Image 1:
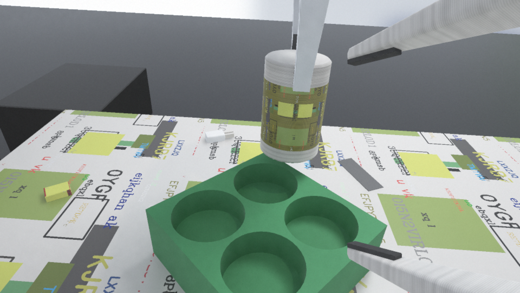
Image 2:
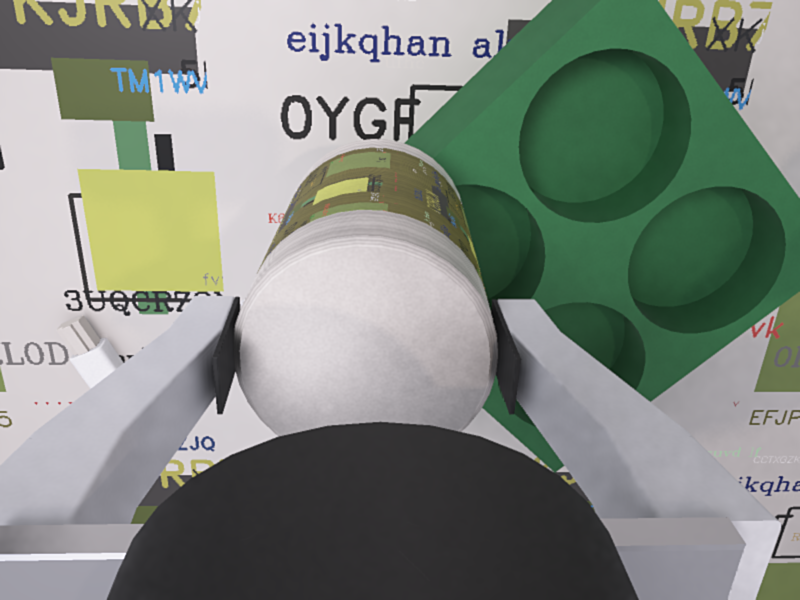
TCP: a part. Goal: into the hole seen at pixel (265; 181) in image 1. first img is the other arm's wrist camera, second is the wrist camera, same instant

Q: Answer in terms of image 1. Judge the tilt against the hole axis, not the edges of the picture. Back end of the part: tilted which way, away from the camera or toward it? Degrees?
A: Away from the camera, 3°
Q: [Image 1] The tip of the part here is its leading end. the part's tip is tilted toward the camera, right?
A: yes
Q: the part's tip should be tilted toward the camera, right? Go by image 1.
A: no
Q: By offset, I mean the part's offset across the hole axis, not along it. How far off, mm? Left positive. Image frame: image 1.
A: -19.9 mm
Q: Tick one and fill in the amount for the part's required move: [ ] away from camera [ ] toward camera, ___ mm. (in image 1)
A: Toward camera, 35.5 mm
